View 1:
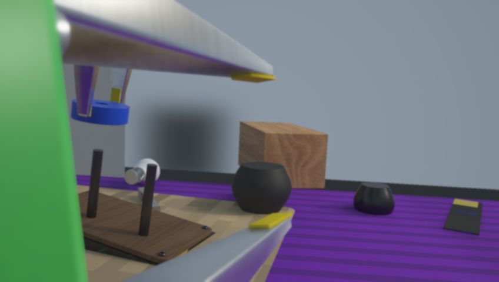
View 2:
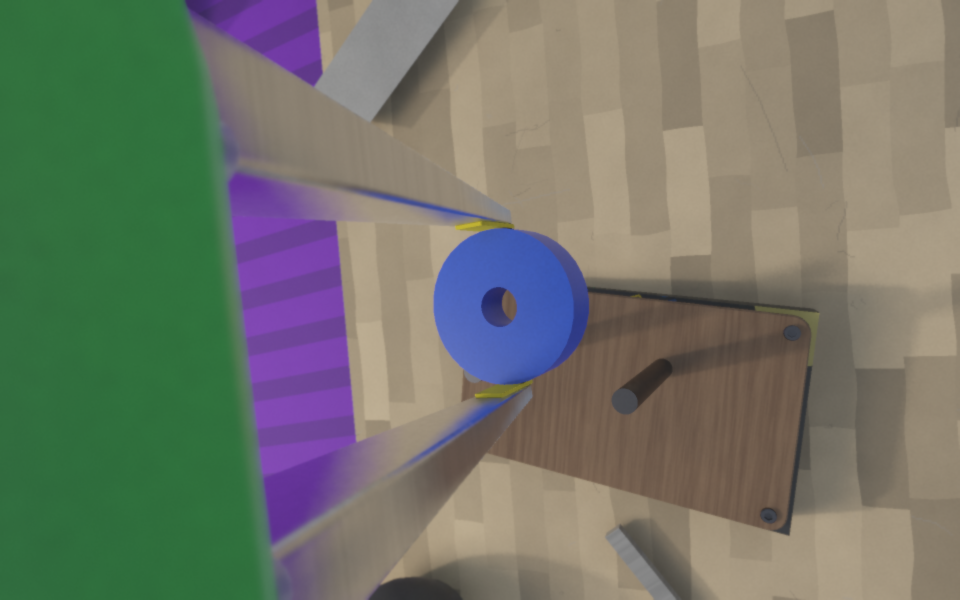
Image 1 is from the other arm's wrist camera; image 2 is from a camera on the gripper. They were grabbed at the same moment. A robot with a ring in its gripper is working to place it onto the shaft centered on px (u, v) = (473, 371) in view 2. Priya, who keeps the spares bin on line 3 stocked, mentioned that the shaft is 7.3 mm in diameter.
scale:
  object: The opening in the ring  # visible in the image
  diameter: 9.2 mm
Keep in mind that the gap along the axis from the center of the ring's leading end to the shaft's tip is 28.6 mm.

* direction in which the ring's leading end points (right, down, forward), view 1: [-0.16, 0.97, 0.16]
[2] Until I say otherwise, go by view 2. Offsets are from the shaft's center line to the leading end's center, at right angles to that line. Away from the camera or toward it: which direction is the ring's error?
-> Toward the camera.
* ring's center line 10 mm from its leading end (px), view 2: (500, 306)
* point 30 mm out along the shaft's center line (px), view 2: (419, 391)
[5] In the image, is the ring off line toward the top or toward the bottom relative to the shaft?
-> Toward the top
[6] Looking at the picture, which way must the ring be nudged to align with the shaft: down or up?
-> Down
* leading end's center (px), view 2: (518, 303)
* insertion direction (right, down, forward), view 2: [0.48, -0.06, 0.88]
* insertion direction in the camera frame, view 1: [-0.16, 0.97, 0.16]
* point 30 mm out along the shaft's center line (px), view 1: (157, 123)
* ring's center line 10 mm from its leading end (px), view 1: (101, 104)
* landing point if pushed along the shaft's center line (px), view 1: (95, 161)
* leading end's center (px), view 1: (99, 119)
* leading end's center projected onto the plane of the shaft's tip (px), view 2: (560, 296)
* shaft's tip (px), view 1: (152, 164)
